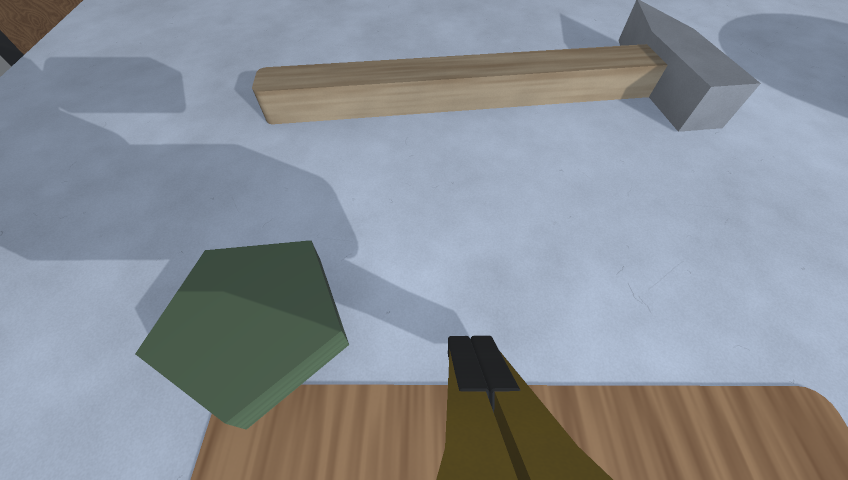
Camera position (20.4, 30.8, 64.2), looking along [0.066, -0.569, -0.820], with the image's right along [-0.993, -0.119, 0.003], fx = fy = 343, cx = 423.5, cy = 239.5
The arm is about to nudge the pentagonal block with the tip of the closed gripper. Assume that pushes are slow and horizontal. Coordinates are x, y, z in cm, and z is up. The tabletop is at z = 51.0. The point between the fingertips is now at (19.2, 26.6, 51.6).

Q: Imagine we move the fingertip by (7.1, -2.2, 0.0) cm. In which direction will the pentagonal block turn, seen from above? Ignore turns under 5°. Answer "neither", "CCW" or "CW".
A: CCW

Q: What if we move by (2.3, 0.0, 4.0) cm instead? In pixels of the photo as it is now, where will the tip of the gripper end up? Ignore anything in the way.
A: (404, 290)

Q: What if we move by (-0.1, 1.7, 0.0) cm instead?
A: (470, 395)

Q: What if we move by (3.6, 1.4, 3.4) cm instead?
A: (348, 342)
